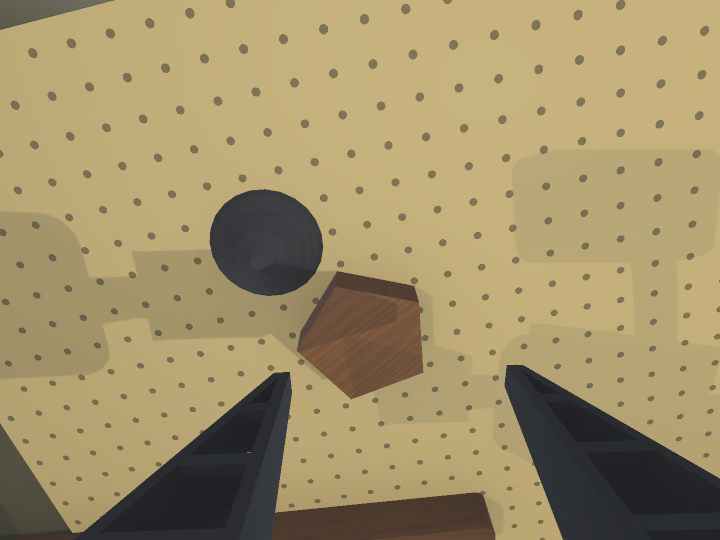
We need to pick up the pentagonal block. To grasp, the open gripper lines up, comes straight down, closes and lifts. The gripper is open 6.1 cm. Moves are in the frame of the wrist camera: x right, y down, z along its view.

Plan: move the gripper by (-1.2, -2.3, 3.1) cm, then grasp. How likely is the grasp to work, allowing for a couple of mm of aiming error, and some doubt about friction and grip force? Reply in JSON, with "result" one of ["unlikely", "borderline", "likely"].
{"result": "borderline"}
